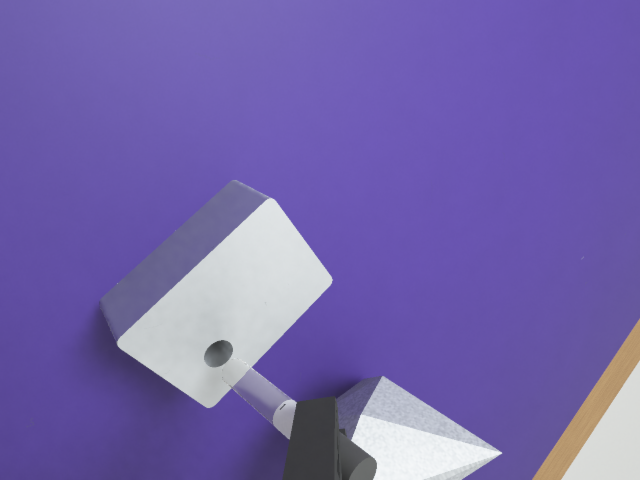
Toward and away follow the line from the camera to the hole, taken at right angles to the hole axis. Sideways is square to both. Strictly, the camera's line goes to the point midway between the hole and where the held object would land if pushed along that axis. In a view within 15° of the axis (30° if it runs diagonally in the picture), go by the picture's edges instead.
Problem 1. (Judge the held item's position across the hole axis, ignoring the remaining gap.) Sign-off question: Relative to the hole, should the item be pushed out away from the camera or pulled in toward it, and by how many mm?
In toward the camera, 2 mm
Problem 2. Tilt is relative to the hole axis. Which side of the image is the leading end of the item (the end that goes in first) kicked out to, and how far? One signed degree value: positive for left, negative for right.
8°
